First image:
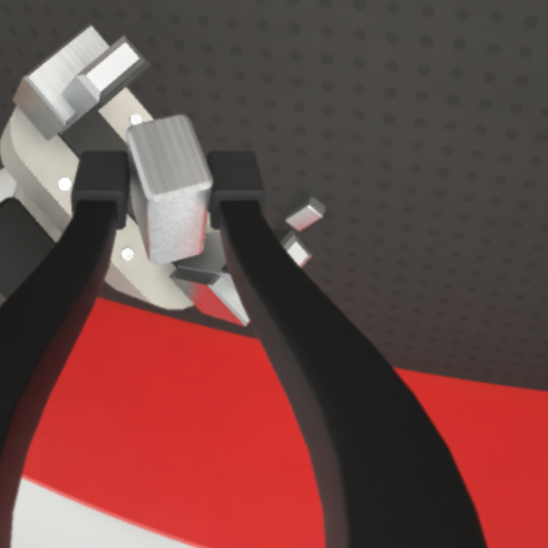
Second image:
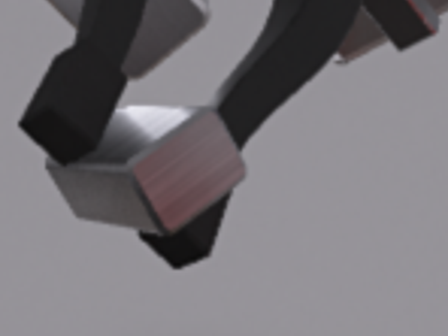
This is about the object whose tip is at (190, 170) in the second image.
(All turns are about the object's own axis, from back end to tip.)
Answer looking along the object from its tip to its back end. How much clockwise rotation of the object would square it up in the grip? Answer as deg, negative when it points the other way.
-16.6
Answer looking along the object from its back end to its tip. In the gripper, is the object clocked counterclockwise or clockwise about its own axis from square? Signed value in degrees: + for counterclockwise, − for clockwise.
16.6
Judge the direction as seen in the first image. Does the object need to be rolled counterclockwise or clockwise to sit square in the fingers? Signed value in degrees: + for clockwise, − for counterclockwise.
16.6
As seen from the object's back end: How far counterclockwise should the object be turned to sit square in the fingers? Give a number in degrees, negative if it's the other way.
-16.6
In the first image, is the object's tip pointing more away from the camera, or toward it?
Away
